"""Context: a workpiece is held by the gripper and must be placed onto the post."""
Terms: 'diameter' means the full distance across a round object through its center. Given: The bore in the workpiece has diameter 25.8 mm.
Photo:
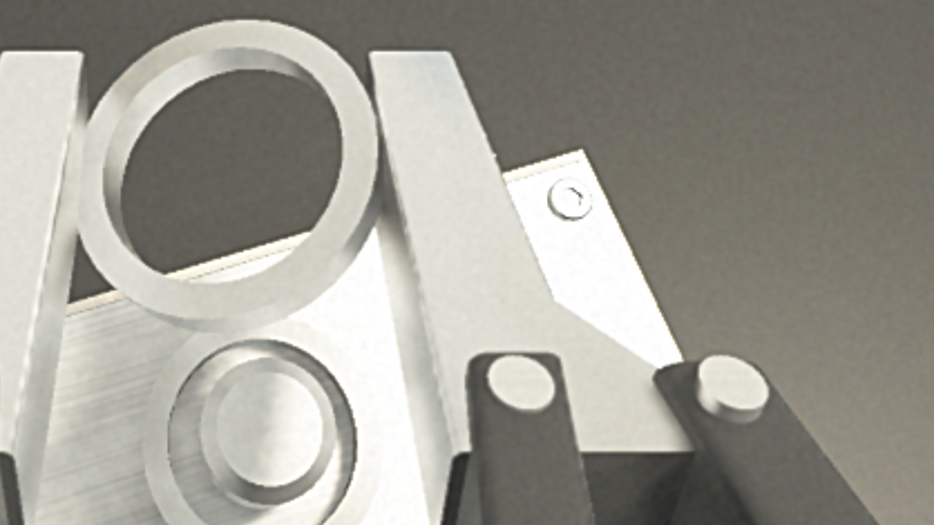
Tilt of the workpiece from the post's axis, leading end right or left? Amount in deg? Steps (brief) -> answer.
Leading end at [233, 177]
10 mm back along its center line: [202, 136]
If it were straight, that would be at [237, 146]
The difference has a component of 34.0 px left
At about 10.23 px/mm, that's 34.0 / 10.23 = 3.3 mm
Its back end leans asin(3.3 / 10) = 19° that way, so its leading end points right
So: right, 19°
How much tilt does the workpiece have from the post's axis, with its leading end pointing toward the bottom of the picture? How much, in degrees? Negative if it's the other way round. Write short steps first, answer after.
Leading end at [233, 177]
10 mm back along its center line: [202, 136]
If it were straight, that would be at [237, 146]
The difference has a component of 11.7 px toward the top of the picture
At about 9.8 px/mm, that's 11.7 / 9.8 = 1.2 mm
Its back end leans asin(1.2 / 10) = 7° that way, so its leading end points toward the bottom of the picture
So: +7
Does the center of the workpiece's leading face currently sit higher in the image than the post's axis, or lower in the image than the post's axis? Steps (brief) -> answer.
Leading end at [233, 177], post at [269, 427]
Gap along the axis ≈ 33.4 mm
Pushed straight on, it lands at [226, 252]
Its miss has a component of 174.6 px toward the top of the picture
Scale that way ≈ 8.16 px/mm
Offset = 174.6 / 8.16 = 21.4 mm
So: higher
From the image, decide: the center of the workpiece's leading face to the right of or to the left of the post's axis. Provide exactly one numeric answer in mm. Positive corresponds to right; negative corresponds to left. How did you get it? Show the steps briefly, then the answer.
Leading end at [233, 177], post at [269, 427]
Gap along the axis ≈ 33.4 mm
Pushed straight on, it lands at [226, 252]
Its miss has a component of 40.6 px left
Scale that way ≈ 7.82 px/mm
Offset = 40.6 / 7.82 = 5.2 mm
So: -5.2
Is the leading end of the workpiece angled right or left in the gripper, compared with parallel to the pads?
right
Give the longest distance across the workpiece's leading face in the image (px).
311 px
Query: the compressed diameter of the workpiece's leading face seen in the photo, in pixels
272 px
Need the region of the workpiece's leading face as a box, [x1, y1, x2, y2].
[92, 43, 387, 333]
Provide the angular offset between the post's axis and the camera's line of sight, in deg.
6°
